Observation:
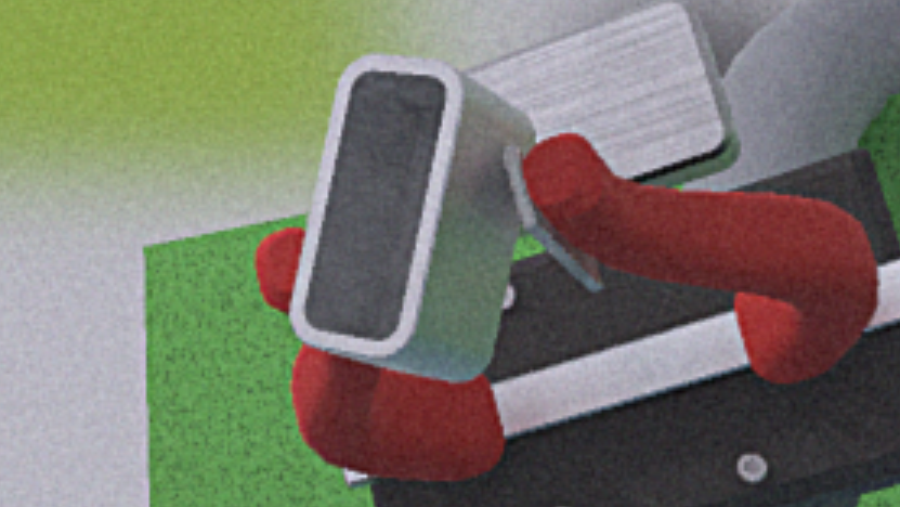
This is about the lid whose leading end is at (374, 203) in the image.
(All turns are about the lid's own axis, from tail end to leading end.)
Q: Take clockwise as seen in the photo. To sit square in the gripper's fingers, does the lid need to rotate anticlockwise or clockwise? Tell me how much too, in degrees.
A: Anticlockwise, 28 degrees
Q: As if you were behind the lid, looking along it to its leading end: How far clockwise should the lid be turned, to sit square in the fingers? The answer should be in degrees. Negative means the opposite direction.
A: 28
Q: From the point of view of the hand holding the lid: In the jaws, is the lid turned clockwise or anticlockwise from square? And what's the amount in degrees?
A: Anticlockwise, 28 degrees
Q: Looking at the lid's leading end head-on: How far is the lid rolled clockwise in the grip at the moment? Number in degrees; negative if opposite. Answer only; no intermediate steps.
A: 28
